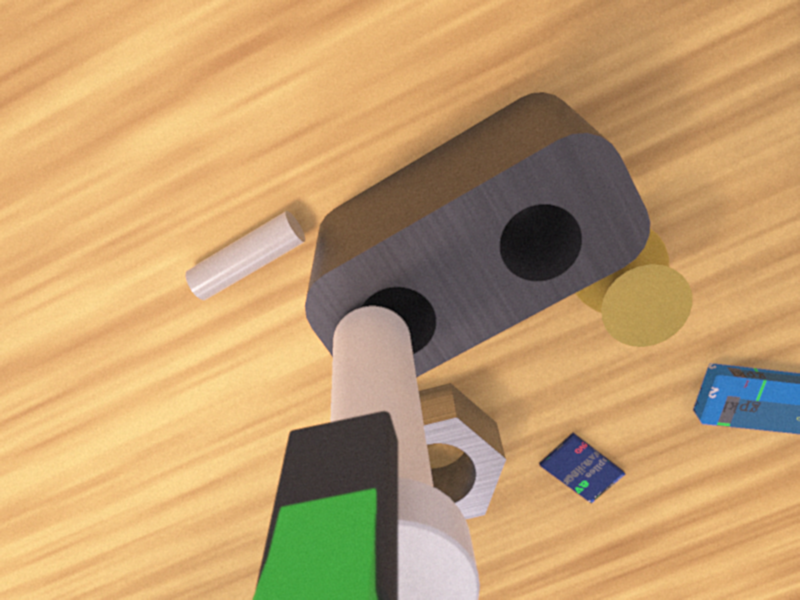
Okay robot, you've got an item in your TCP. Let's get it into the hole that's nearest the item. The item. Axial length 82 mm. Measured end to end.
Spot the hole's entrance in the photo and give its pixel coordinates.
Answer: (396, 322)
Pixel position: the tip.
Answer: (371, 338)
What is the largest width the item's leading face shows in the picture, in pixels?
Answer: 66 px
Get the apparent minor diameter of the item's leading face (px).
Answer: 58 px
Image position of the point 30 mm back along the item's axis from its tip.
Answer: (375, 405)
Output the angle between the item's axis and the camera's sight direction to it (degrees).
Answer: 27 degrees
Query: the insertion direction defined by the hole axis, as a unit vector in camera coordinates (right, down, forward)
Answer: [-0.03, -0.42, 0.91]
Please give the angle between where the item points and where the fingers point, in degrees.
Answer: 3 degrees
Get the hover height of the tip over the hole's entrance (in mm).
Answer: 1.3 mm
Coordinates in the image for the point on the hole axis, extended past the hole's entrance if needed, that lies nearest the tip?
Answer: (396, 325)
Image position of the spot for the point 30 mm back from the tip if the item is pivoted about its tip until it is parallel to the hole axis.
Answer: (371, 406)
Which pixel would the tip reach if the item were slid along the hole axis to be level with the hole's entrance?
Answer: (371, 336)
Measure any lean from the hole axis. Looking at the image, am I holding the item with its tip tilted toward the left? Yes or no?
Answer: Yes
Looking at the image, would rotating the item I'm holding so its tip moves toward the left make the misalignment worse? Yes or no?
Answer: Yes
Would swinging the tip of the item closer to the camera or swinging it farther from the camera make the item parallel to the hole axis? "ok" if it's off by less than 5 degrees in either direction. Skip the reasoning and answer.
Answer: ok
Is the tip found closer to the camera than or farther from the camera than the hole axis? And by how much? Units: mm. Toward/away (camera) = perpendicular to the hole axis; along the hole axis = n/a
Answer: farther, 3.5 mm
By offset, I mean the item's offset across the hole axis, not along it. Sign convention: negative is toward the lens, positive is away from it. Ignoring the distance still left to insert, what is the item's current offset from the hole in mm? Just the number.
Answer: 3.5
